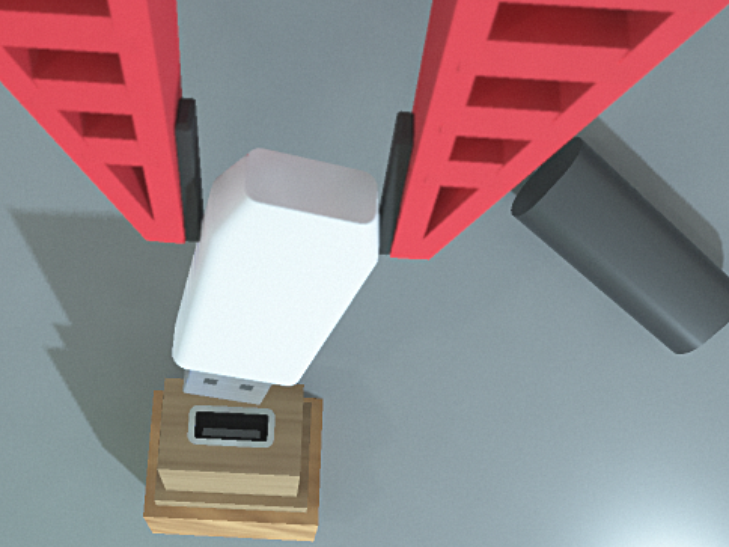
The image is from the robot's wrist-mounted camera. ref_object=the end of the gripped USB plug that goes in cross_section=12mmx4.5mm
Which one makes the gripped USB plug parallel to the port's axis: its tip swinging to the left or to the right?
Right
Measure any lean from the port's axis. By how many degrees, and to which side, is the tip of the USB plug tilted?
13° to the left
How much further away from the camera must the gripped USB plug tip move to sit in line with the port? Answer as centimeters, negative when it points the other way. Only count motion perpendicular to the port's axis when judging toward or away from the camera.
-0.2
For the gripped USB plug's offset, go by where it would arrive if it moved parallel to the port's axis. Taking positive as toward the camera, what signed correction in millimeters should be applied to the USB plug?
+2 mm
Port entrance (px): (231, 426)
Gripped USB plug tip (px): (222, 385)
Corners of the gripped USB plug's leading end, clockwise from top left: (185, 365), (262, 378), (260, 405), (182, 393)
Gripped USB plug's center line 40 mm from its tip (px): (289, 237)
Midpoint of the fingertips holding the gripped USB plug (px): (288, 235)
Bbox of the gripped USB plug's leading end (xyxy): [182, 365, 262, 405]
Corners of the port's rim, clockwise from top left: (195, 410), (268, 414), (267, 442), (193, 438)
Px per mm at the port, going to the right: 5.9
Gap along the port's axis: 1.4 cm
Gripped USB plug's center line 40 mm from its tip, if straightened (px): (205, 235)
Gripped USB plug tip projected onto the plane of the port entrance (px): (226, 418)
